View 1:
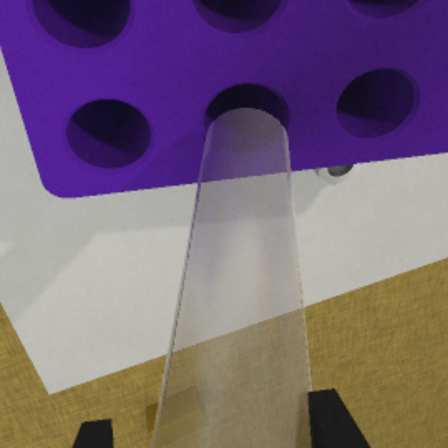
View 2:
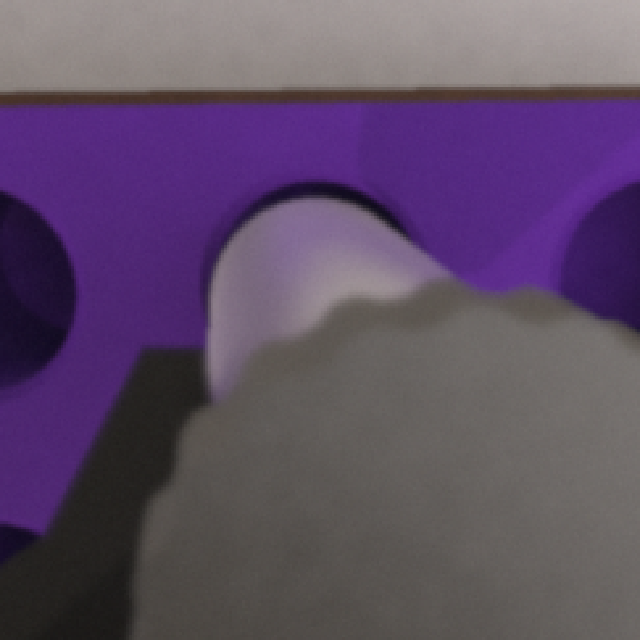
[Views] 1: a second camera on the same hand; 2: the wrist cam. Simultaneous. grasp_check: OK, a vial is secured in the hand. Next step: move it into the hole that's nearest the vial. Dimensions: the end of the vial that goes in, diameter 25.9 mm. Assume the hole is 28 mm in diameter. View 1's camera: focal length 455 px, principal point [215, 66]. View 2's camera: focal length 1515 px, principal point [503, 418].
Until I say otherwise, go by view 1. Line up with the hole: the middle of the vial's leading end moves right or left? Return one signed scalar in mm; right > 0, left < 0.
1

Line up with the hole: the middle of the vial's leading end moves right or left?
Right

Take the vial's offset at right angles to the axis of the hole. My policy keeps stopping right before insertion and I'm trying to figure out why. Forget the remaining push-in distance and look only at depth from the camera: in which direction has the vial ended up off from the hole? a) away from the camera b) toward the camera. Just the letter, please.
b

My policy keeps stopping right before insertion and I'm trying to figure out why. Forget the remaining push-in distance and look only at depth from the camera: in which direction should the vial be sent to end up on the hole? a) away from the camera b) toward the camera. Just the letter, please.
a
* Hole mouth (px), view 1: [245, 122]
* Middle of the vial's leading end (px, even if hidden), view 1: [246, 141]
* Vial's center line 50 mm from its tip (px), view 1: [241, 275]
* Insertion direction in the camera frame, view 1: [-0.10, -0.43, 0.89]
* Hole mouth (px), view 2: [317, 287]
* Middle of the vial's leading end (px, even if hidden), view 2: [316, 302]
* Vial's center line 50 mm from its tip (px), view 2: [350, 372]
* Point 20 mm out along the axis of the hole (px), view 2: [296, 307]
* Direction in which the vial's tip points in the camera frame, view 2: [-0.18, -0.20, 0.96]
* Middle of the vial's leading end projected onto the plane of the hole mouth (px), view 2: [326, 291]
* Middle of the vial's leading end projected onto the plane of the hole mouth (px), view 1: [241, 121]
